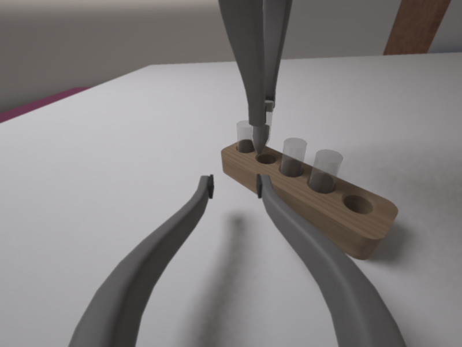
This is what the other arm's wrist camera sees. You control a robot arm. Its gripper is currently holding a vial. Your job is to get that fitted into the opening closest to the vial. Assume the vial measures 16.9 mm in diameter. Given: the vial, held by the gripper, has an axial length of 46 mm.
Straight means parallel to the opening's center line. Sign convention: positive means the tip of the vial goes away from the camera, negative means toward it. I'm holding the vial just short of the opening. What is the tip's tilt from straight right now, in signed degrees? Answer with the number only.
-11
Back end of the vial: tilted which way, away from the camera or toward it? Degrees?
Away from the camera, 11°
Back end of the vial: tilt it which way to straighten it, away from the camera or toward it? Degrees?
Toward the camera, 11°
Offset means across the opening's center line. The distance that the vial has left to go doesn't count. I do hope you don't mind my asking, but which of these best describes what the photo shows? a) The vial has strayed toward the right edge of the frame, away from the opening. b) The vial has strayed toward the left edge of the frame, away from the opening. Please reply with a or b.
b
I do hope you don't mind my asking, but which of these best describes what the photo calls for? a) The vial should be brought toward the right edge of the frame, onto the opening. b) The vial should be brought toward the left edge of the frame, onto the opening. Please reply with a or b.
a
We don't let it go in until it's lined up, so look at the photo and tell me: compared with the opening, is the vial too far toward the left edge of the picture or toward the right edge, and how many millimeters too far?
Toward the left edge, 7.1 mm
